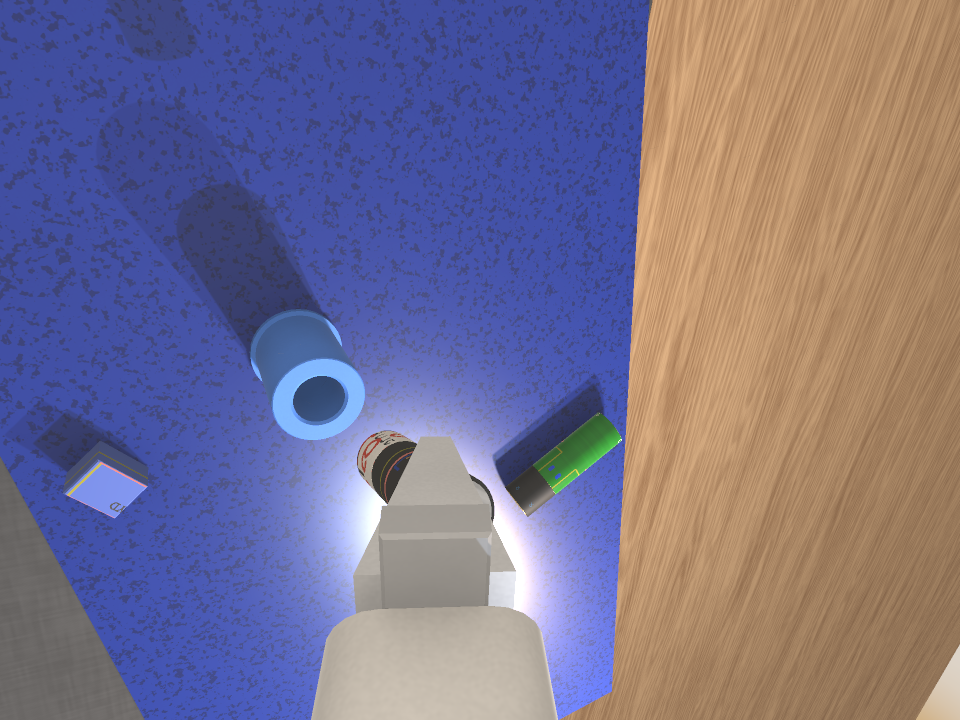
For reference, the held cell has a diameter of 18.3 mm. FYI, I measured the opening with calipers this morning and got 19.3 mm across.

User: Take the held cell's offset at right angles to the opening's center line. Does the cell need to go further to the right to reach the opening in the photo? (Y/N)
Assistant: N

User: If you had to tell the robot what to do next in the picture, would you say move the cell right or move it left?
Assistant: I'd say move it left.

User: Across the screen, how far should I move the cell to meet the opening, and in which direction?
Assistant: 10.4 mm to the left

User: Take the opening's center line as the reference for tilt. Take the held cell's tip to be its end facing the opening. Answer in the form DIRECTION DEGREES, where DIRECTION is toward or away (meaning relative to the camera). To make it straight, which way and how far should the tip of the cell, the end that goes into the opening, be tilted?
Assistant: toward 21

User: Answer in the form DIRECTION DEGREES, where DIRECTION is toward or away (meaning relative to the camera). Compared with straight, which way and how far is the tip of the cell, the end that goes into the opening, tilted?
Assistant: away 21

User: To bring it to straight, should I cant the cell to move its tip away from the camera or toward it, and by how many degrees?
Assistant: Tip toward the camera, 21°
